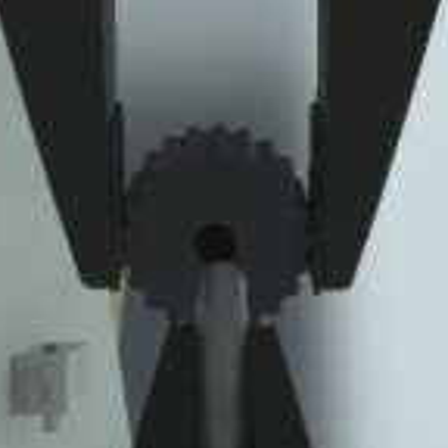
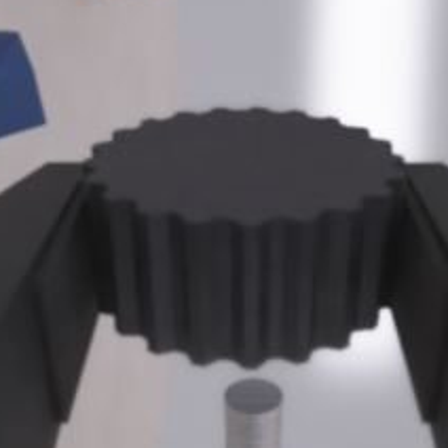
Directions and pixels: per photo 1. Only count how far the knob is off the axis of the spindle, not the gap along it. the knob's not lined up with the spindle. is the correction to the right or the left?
to the right
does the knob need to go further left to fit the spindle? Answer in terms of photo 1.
no
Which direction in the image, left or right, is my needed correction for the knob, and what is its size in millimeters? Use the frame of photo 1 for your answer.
Right, 1.2 mm
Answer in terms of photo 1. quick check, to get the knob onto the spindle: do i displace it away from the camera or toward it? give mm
toward the camera, 0.7 mm
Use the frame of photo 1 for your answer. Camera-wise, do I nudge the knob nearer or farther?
nearer
